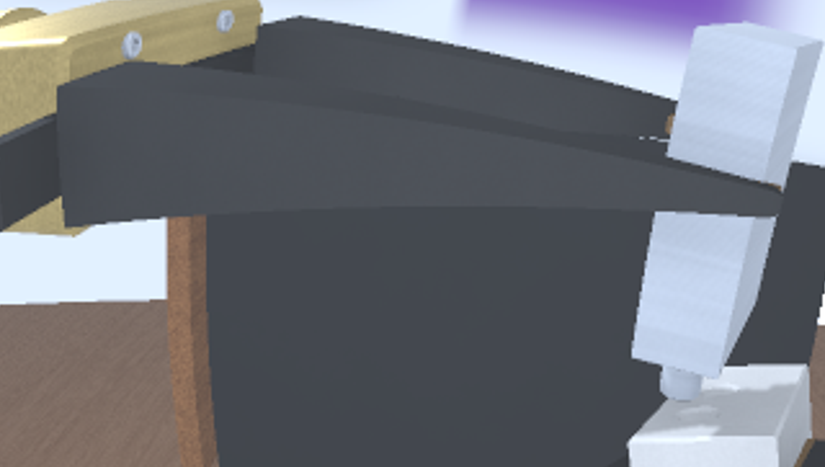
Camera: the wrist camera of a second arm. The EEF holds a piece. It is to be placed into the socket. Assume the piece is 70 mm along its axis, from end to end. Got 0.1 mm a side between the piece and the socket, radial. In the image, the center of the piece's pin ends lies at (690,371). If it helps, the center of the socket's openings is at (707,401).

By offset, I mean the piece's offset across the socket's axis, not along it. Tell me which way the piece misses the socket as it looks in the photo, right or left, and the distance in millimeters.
Left, 3.1 millimeters
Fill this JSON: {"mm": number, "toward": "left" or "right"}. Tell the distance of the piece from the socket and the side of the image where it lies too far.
{"mm": 3.1, "toward": "left"}
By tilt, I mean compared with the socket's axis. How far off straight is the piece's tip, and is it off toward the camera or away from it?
16°, away from the camera
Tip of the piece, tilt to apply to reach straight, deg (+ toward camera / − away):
16°
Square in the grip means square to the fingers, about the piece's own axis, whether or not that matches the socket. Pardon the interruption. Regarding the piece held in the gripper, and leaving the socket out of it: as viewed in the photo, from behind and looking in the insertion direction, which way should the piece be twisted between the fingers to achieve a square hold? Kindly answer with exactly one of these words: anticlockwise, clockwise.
anticlockwise
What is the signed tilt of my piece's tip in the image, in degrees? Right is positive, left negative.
-14°
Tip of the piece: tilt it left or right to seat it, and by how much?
Right by 14°
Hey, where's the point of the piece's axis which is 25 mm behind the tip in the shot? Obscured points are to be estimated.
(712,261)
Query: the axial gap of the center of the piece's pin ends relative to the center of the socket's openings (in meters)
0.0075 m
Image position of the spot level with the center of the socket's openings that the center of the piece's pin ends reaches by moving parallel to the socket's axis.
(693,405)
